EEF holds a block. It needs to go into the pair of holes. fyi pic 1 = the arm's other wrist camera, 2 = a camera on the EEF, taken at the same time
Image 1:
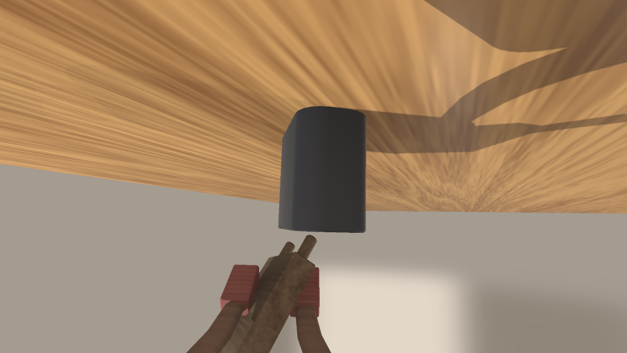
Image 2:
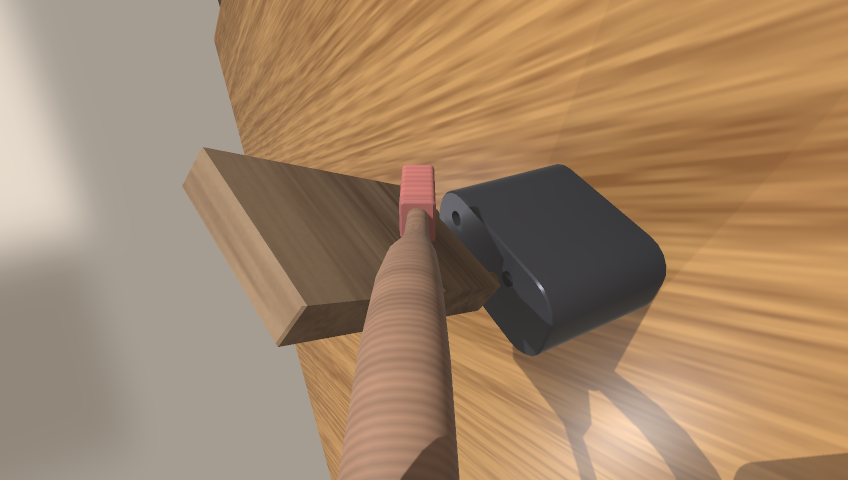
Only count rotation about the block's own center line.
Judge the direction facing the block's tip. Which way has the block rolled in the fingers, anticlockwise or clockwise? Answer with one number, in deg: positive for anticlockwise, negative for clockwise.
24
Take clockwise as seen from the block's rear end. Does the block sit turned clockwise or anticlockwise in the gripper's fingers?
Clockwise
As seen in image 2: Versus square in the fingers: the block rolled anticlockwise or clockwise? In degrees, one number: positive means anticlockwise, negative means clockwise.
-24
